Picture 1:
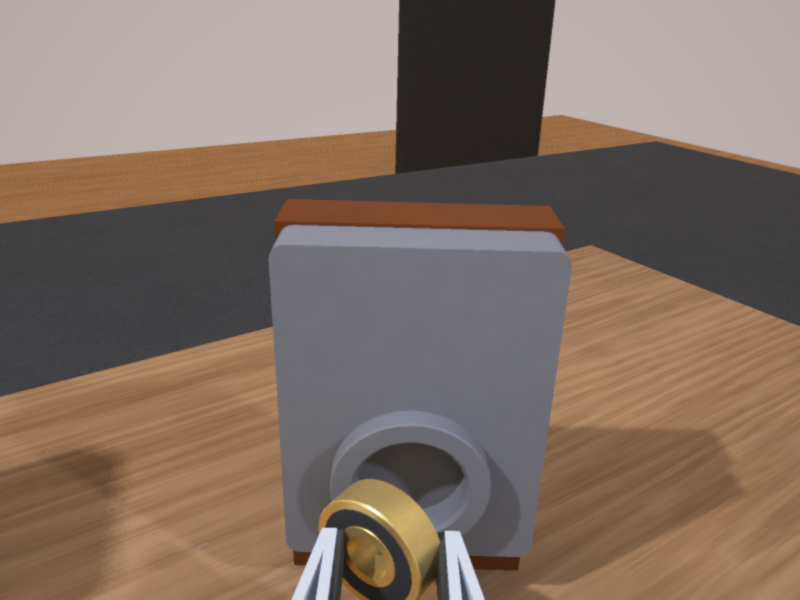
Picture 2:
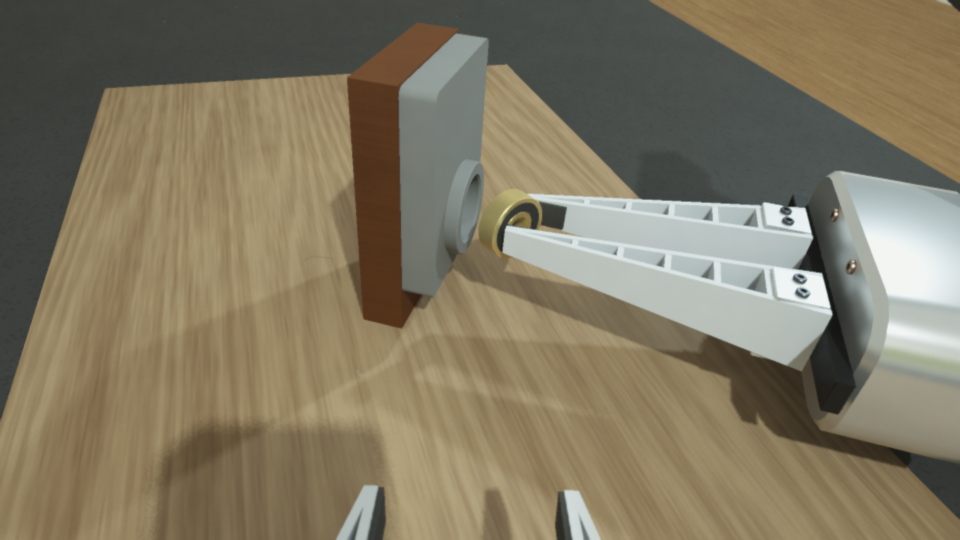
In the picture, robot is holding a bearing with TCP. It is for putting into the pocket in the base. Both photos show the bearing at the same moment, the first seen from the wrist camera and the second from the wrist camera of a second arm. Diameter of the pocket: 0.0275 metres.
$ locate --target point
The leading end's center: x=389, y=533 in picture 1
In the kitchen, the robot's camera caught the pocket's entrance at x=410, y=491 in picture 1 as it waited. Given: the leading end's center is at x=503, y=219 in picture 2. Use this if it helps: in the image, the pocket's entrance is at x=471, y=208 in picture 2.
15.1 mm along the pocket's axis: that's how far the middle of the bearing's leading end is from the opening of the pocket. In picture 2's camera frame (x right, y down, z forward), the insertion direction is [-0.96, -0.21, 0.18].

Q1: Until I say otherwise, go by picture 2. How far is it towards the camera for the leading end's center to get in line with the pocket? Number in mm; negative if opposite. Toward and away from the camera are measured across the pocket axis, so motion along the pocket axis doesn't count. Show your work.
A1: Picture 2: leading end at x=503, y=219, pocket at x=471, y=208
Picture 1: leading end at x=389, y=533, pocket at x=410, y=491
Let g be the gap along the axis, d the offset away from picture 2's camera, and s the offset downward in picture 2
s ≈ 1.7 mm
In picture 2 it looks 13.8 mm out along the axis: 0.98 g + 0.21 d = 13.8
In picture 1 it looks -4.7 mm across the axis (right is positive): 0.82 d - 0.58 s = -4.7
Solving: g = 15.1 mm, d = -4.5 mm
Final answer: -4.5
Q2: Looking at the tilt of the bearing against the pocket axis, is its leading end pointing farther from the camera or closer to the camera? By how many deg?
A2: 30° farther
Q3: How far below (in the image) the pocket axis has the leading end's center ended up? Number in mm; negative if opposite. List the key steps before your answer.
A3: Leading end at x=503, y=219, pocket at x=471, y=208
Gap along the axis ≈ 15.1 mm
Pushed straight in, it lands at x=468, y=212
Its miss has a component of 4.1 px down in the image
Scale that way ≈ 2.42 px/mm
Offset = 4.1 / 2.42 = 1.7 mm
Final answer: 1.7
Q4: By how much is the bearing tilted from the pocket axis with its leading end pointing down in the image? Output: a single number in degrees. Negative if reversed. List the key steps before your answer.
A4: Leading end at x=503, y=219
10 mm back along its center line: x=520, y=230
If it were straight, that would be at x=527, y=224
The difference has a component of 7.2 px down in the image
At about 2.5 px/mm, that's 7.2 / 2.5 = 2.9 mm
Its tail end leans asin(2.9 / 10) = 17° that way, so its leading end points up in the image
Final answer: -17
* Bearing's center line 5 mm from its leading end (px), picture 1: x=376, y=547
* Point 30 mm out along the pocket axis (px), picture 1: x=411, y=592
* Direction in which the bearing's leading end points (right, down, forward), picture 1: [0.56, -0.32, 0.76]
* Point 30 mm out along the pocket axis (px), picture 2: x=541, y=222
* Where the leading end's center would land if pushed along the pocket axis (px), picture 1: x=391, y=487
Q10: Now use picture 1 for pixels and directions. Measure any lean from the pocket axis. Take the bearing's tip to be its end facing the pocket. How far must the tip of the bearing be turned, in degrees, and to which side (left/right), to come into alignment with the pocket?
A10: 34 degrees, left
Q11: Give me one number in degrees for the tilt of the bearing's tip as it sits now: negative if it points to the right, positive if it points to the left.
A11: -34°
